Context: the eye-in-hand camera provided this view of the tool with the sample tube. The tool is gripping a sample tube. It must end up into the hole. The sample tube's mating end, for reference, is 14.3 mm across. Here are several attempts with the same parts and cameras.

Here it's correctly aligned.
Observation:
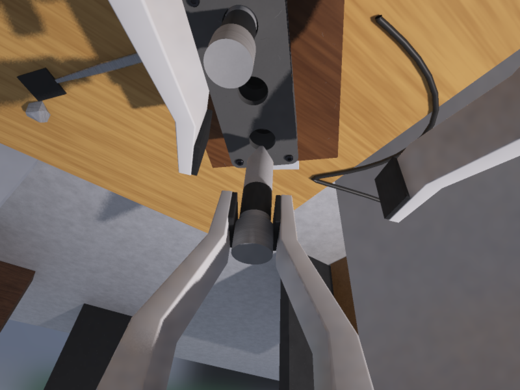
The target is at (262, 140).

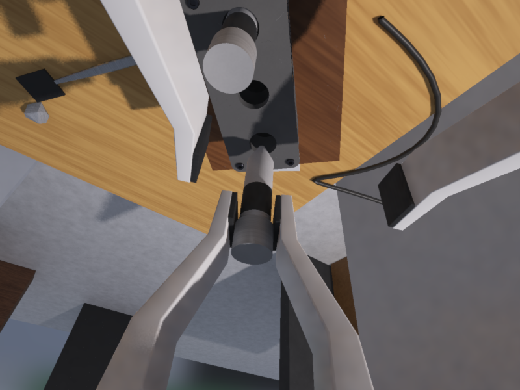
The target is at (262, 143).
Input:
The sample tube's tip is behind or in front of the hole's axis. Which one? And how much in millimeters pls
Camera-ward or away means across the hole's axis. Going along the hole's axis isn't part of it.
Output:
0 mm
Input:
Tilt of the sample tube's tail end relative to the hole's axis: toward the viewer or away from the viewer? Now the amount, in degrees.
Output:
0 deg
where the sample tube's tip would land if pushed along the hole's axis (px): (262, 143)

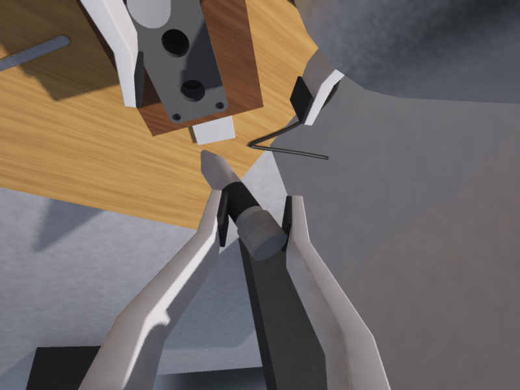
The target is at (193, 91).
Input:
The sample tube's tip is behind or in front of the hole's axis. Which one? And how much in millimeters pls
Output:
behind, 5 mm
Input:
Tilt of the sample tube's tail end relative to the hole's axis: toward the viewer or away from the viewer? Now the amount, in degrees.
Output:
0 deg
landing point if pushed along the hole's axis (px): (196, 98)

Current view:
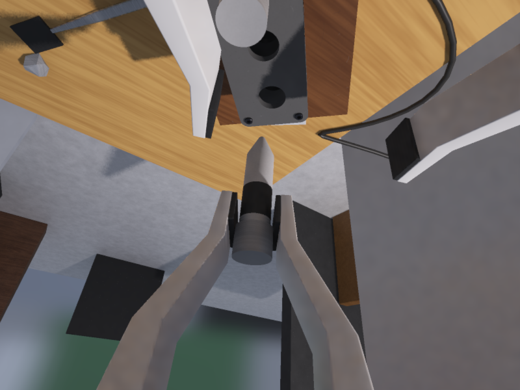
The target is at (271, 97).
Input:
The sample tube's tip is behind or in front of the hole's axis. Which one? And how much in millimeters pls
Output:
behind, 7 mm
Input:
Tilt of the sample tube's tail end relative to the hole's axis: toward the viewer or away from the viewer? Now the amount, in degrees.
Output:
0 deg
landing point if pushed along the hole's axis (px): (264, 107)

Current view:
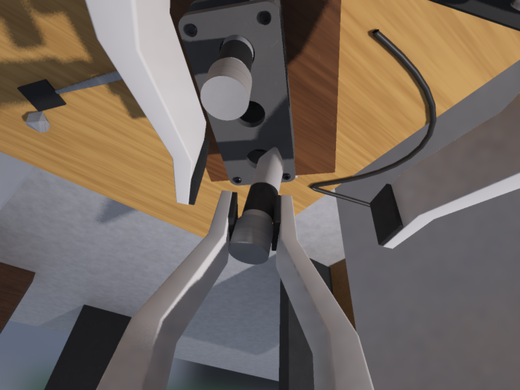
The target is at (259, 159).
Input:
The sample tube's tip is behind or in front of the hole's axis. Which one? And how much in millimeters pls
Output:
in front, 9 mm
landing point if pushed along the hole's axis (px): (274, 148)

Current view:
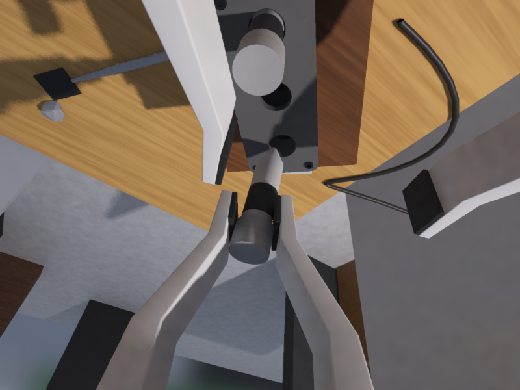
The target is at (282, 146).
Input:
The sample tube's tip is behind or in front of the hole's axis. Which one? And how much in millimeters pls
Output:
behind, 1 mm
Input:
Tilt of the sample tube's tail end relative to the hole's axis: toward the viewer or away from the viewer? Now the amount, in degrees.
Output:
0 deg
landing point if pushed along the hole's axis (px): (273, 146)

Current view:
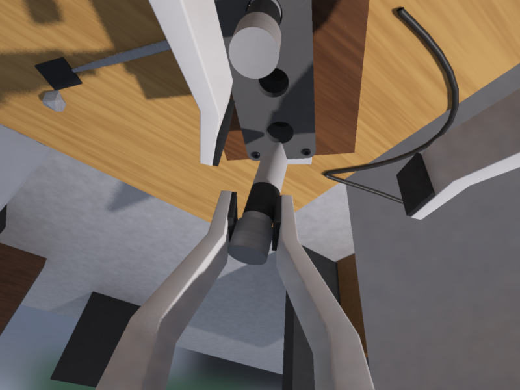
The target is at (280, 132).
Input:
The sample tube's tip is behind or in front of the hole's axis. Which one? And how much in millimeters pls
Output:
0 mm
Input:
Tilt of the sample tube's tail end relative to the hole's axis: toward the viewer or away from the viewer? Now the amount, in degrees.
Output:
away, 4 deg
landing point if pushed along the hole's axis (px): (280, 133)

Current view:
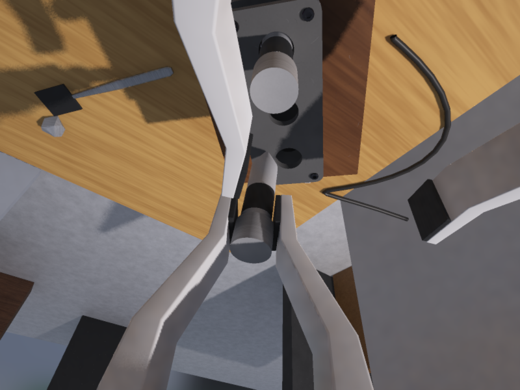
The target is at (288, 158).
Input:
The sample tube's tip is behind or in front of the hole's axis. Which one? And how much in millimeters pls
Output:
in front, 5 mm
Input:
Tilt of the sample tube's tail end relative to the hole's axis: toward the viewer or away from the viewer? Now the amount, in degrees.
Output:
toward, 3 deg
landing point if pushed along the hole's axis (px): (267, 151)
